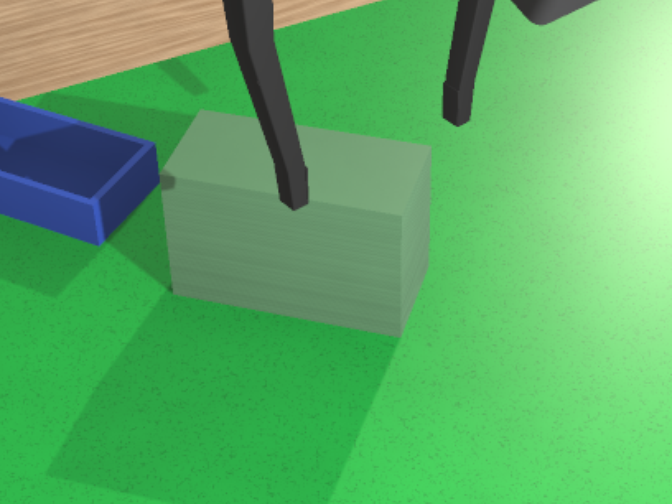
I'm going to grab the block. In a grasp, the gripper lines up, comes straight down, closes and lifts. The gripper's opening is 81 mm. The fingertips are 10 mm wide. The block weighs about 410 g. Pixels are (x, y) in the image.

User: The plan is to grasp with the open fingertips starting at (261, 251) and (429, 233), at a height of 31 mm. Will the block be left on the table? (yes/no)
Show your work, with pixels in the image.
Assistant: Way in: a finger hits the block at (256, 186).
Answer: yes
